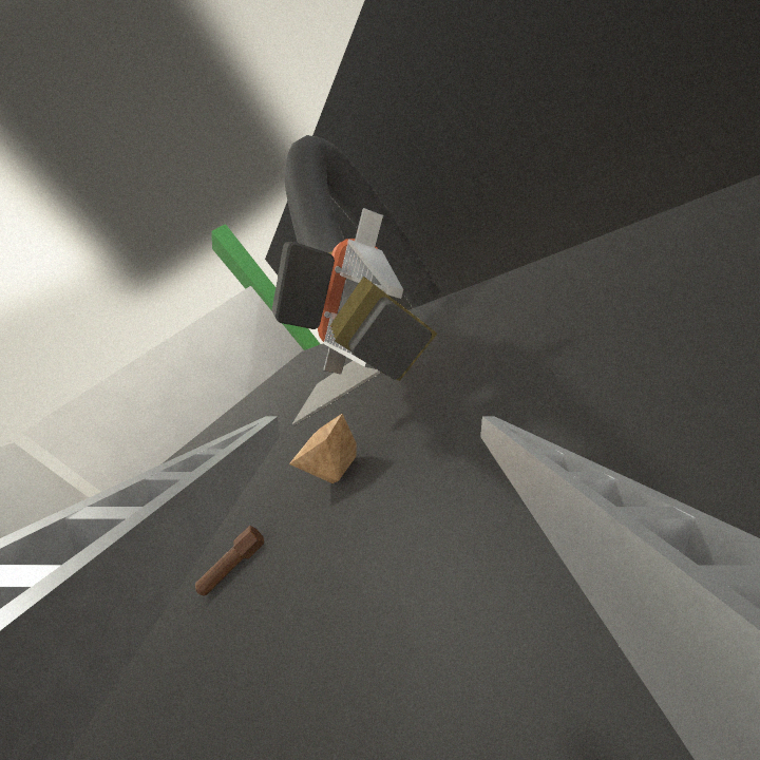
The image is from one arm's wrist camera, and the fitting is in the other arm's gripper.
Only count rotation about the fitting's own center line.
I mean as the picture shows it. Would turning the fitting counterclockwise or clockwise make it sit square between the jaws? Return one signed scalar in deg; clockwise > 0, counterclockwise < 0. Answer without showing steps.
-19.4
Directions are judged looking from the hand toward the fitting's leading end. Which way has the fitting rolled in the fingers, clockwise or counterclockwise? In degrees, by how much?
Counterclockwise, 19.4 deg
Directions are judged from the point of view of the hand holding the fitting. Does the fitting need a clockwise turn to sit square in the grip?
Yes
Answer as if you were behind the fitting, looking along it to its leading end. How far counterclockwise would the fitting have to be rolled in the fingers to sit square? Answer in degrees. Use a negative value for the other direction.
-19.4
